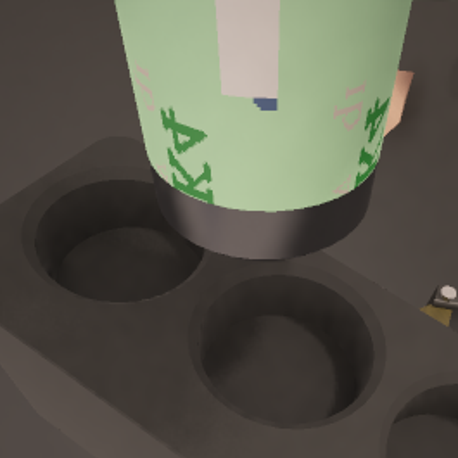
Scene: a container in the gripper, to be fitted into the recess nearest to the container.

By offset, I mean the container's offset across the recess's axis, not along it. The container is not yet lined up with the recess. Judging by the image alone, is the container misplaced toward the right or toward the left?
Toward the left
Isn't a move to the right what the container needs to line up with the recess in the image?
Yes
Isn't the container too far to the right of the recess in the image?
No
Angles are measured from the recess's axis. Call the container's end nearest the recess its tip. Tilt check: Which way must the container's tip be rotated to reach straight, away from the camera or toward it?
The tip must be rotated 5° away from the camera.
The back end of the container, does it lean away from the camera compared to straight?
Yes
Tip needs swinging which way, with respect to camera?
Away from the camera.
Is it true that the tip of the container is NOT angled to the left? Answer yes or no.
yes
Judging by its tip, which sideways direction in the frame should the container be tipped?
Left
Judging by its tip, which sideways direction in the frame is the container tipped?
Right
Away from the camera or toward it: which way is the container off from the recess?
away
